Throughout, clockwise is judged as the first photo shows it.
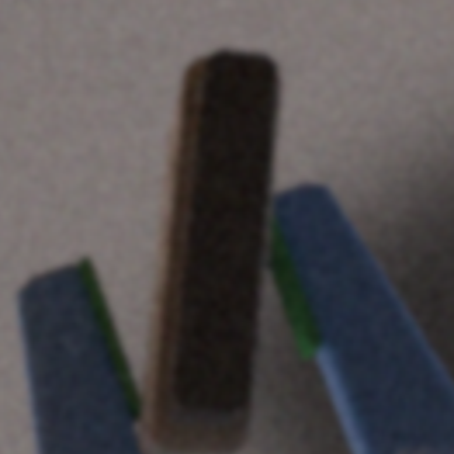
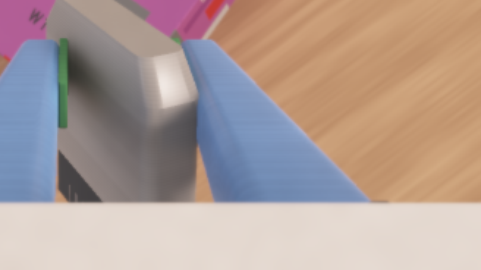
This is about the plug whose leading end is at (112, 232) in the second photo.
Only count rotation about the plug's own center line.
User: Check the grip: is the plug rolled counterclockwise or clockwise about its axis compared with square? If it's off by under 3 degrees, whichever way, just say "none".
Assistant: Clockwise
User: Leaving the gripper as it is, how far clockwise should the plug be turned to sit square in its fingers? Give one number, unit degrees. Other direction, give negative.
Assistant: -25
